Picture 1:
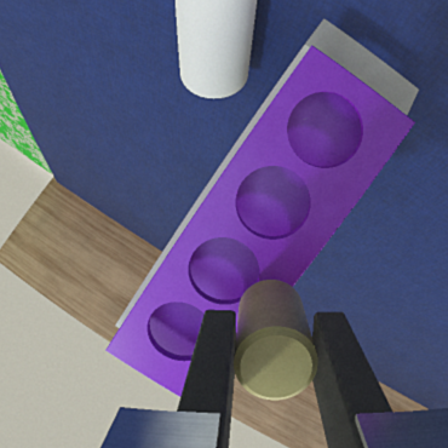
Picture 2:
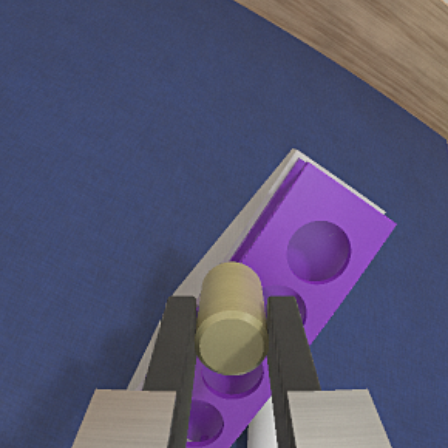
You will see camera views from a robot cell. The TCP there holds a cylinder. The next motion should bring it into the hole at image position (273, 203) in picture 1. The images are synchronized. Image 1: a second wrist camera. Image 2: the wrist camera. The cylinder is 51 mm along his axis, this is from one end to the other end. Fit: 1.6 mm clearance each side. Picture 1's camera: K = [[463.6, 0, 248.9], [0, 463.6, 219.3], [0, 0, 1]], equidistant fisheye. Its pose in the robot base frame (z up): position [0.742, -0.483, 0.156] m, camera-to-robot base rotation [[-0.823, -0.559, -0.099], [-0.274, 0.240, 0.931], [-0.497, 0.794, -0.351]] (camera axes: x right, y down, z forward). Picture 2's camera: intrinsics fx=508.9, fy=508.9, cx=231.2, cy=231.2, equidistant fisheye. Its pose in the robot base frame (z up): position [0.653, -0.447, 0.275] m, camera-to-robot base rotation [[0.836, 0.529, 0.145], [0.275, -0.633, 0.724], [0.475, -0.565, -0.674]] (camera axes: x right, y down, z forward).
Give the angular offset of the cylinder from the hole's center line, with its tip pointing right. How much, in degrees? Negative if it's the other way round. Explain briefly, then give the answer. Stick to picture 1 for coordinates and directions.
Tip at (270, 308)
50 mm back along its center line: (276, 366)
If it were straight, that would be at (269, 376)
The difference has a component of 6.2 px right
At about 3.31 px/mm, that's 6.2 / 3.31 = 1.9 mm
Its tail end leans asin(1.9 / 50) = 2° that way, so its tip points left
=> -2
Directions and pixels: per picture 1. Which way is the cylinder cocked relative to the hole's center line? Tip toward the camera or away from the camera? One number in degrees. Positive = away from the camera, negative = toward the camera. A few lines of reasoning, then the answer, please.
If it were straight, the cylinder would be seen about 25° from end-on
It's seen about 21° from end-on
Its tail end leans 25 - 21 = 4° toward the camera, so its tip points away from the camera
=> 4
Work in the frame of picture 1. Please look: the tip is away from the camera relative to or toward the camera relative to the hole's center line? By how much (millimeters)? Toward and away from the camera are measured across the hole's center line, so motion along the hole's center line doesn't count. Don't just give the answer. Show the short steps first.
Picture 1: tip at (270, 308), hole at (273, 203)
Picture 2: tip at (231, 288), hole at (232, 373)
Let g be the gap along the axis, d the offset away from picture 1's camera, and s the offset to the right in picture 1
s ≈ -0.9 mm
In picture 1 it looks 42.1 mm out along the axis: 0.21 g + 0.98 d + 0.01 s = 42.1
In picture 2 it looks -36.1 mm out along the axis: 0.47 g - 0.88 d - 0.03 s = -36.1
Solving: g = 2.6 mm, d = 42.4 mm
=> 42.4 mm away
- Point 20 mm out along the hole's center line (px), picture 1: (273, 215)
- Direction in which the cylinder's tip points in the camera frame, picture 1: [0.01, -0.17, 0.99]
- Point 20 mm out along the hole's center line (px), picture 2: (234, 395)
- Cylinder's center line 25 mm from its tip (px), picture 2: (231, 313)
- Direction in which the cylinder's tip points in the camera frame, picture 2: [0.00, -0.28, 0.96]
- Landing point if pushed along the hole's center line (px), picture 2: (231, 286)
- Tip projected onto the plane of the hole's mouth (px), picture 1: (270, 305)
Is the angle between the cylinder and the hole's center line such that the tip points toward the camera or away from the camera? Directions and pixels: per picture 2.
Toward
